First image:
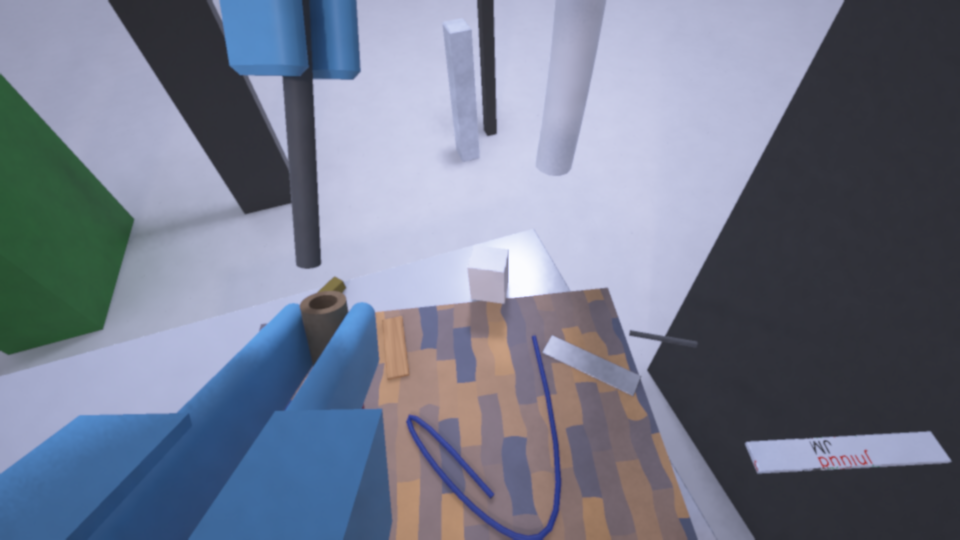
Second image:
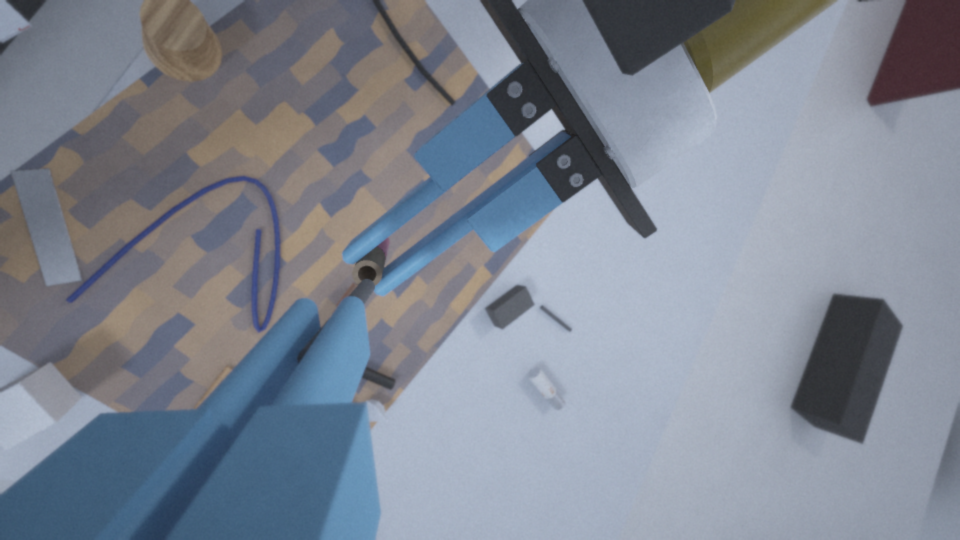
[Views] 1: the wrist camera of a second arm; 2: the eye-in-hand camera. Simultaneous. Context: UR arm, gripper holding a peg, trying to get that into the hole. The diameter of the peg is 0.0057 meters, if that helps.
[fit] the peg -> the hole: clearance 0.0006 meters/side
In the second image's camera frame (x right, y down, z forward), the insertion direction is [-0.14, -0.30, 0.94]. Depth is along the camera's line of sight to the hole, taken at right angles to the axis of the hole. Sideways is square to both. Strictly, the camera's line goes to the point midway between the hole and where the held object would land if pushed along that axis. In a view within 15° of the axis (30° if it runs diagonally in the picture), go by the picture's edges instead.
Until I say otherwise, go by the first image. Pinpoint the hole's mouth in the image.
[323, 301]
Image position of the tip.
[308, 263]
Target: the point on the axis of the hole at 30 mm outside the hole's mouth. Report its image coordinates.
[300, 186]
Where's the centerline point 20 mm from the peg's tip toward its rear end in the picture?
[303, 181]
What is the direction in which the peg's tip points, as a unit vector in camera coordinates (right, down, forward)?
[-0.11, 0.90, 0.42]
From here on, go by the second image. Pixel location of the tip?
[367, 286]
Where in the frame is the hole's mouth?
[367, 274]
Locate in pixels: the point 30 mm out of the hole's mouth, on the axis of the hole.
[357, 303]
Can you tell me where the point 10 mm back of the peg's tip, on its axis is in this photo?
[360, 294]
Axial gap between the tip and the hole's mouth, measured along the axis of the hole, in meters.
0.011 m
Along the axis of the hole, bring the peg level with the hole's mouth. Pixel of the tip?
[370, 277]
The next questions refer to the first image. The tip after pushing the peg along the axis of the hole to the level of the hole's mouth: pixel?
[316, 302]
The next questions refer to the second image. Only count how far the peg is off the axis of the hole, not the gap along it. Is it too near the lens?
No
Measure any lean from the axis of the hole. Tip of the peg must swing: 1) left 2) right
1
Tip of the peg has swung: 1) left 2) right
2
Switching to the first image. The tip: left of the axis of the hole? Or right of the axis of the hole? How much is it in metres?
0.002 m left
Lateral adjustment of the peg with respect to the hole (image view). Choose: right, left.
Right
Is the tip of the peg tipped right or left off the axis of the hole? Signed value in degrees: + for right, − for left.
-7
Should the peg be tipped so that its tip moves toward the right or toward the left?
Its tip should move toward the right.
